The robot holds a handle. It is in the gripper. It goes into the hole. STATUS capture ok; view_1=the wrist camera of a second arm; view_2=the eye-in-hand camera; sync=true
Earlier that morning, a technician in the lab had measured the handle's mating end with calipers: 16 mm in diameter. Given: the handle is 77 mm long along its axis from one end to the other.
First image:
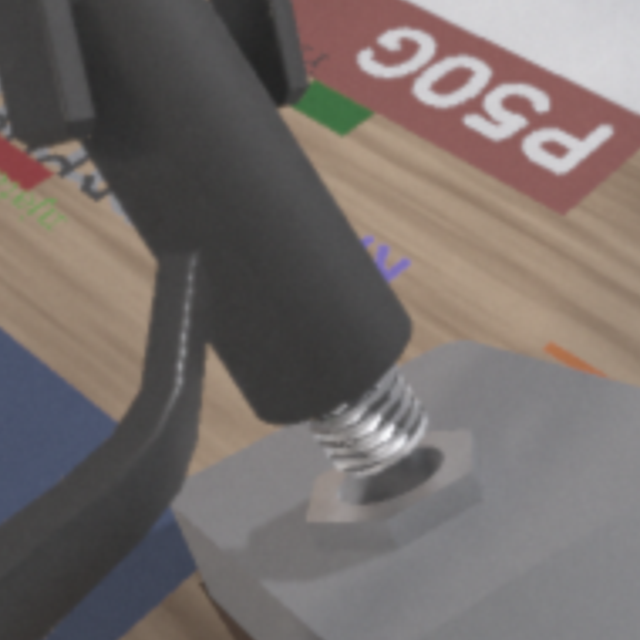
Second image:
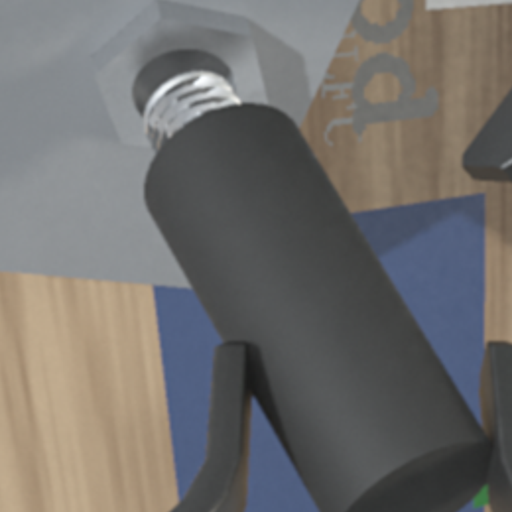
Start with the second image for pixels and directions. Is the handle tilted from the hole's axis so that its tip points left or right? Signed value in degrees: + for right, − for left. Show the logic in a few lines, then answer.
Tip at (188, 110)
50 mm back along its center line: (323, 339)
If it were straight, that would be at (240, 363)
The difference has a component of 86.9 px right
At about 7.44 px/mm, that's 86.9 / 7.44 = 11.7 mm
Its rear end leans asin(11.7 / 50) = 14° that way, so its tip points left
Answer: -14
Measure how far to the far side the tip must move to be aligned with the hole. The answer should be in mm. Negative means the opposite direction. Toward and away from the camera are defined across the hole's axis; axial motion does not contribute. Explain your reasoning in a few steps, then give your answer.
The second image: tip at (188, 110), hole at (184, 91)
The first image: tip at (382, 441), hole at (390, 474)
Let g be the gap along the axis, d the offset away from the second image's camera, and s the offset to the right in the second image
s ≈ 0.0 mm
In the second image it looks 2.9 mm out along the axis: 0.65 g + 0.76 d = 2.9
In the first image it looks 4.9 mm out along the axis: 0.92 g + 0.28 d - 0.27 s = 4.9
Solving: g = 5.6 mm, d = -1.0 mm
Answer: 1.0
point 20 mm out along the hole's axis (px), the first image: (344, 355)
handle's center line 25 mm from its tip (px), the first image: (298, 311)
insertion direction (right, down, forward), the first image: [0.33, 0.90, 0.27]
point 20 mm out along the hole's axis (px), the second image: (202, 179)
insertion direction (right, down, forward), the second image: [-0.21, -0.81, 0.54]
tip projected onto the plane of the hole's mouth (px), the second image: (183, 87)
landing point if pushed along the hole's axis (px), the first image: (394, 474)
